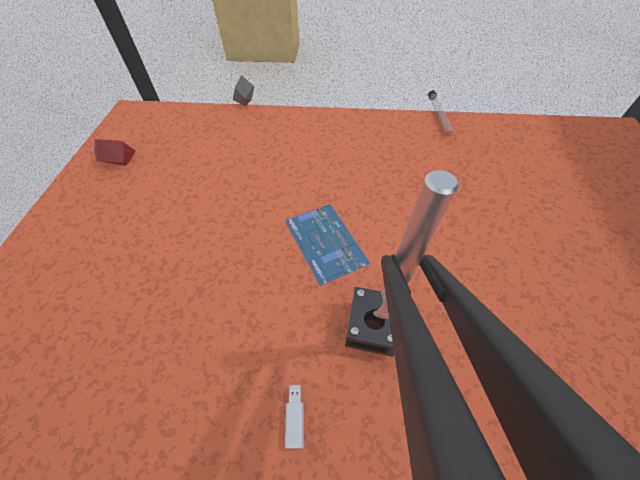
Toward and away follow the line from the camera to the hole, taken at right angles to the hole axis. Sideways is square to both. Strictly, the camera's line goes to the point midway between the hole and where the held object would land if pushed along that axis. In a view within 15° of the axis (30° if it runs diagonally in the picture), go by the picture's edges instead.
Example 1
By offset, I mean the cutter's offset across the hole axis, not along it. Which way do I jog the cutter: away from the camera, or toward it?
away
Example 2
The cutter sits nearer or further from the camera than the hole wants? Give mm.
Nearer, 10.4 mm.
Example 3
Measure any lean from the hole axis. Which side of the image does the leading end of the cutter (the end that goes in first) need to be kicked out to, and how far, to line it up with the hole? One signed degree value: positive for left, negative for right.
-2°
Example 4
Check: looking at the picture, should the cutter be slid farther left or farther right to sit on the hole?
Farther left
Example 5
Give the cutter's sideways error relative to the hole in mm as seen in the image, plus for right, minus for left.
+3.8 mm
